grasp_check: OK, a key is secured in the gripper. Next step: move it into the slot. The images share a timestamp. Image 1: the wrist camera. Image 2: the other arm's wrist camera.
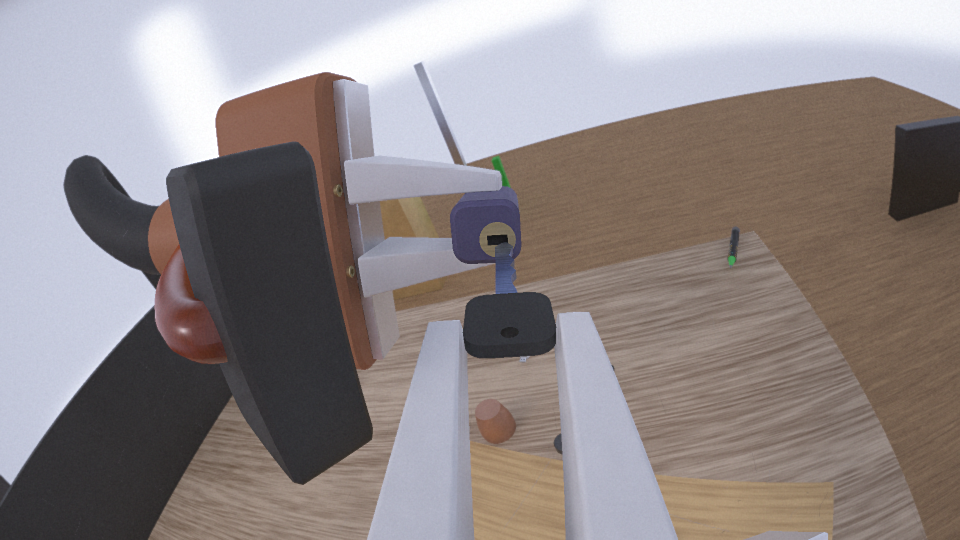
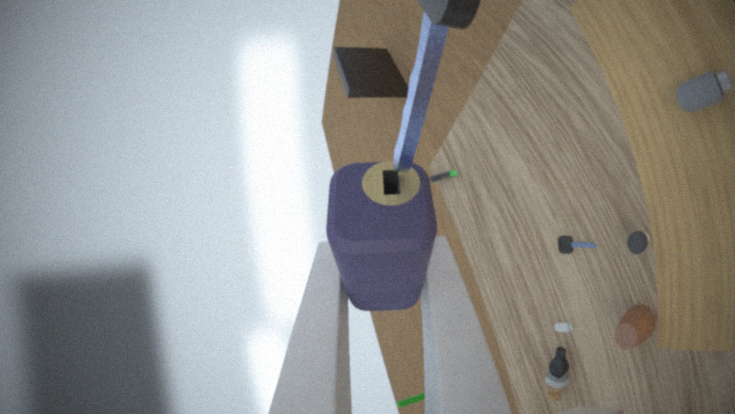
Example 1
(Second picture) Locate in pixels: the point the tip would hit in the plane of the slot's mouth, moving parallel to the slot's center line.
(399, 173)

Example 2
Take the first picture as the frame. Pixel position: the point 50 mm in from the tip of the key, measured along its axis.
(510, 340)

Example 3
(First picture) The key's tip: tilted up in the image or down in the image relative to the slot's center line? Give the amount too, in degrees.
Up, 9.2°

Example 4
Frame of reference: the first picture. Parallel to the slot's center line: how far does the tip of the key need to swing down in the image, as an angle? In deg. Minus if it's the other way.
9.2

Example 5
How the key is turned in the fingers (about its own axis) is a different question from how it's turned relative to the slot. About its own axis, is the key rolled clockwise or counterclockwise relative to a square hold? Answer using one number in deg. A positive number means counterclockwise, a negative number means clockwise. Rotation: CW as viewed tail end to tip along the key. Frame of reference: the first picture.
0.1

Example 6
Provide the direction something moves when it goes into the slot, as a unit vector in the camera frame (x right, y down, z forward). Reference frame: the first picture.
[0.07, -0.32, 0.95]

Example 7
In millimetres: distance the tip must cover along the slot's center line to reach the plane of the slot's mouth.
1.5 mm

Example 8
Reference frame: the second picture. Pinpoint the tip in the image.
(399, 168)

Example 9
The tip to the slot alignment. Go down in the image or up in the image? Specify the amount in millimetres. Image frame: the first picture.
Up, 1.8 mm

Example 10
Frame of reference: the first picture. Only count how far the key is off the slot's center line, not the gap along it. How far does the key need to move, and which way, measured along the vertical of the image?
1.8 mm toward the top

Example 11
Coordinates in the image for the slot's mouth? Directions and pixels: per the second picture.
(391, 181)

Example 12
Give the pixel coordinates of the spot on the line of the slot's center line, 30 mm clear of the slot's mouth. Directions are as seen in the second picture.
(388, 45)

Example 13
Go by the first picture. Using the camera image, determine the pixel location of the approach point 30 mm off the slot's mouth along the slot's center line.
(494, 268)

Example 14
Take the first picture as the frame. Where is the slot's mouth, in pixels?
(497, 239)

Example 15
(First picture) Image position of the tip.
(504, 246)

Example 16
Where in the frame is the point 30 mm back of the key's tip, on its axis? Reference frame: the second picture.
(432, 30)

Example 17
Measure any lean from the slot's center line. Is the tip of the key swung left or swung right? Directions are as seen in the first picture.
It's swung left.

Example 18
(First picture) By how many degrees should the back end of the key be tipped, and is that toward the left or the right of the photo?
2.3°, toward the left.

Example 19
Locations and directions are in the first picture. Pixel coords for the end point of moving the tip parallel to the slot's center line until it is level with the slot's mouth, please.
(504, 245)
